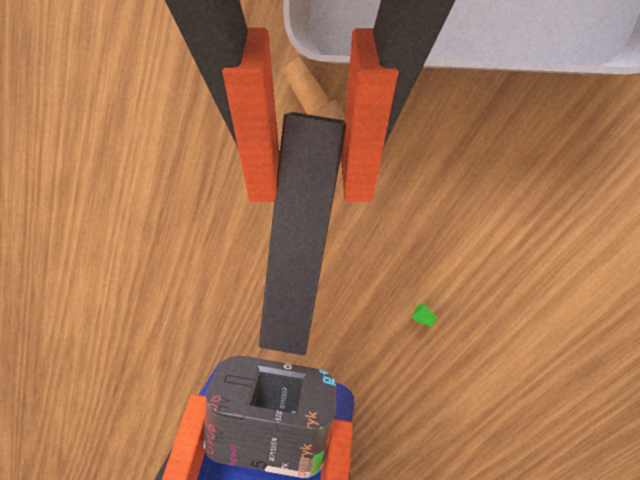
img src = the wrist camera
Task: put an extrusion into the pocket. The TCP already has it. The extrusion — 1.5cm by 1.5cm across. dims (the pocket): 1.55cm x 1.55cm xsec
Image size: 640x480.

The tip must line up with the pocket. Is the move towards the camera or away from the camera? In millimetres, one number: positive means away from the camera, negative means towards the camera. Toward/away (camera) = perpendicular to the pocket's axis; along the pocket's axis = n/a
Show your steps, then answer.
Tip at [285, 336], pocket at [278, 388]
Gap along the axis ≈ 19.0 mm
Pushed straight in, it lands at [279, 381]
Its miss has a component of 7.6 px away from the camera
Scale that way ≈ 2.22 px/mm
Offset = 7.6 / 2.22 = 3.4 mm
So: -3.4

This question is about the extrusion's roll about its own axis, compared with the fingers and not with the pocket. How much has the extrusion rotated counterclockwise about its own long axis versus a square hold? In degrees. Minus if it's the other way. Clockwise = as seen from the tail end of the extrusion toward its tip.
-5
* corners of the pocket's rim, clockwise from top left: [260, 368], [303, 376], [298, 411], [249, 402]
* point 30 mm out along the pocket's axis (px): [288, 314]
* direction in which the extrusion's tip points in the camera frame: [-0.15, 0.91, 0.39]
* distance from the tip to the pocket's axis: 3.4 mm
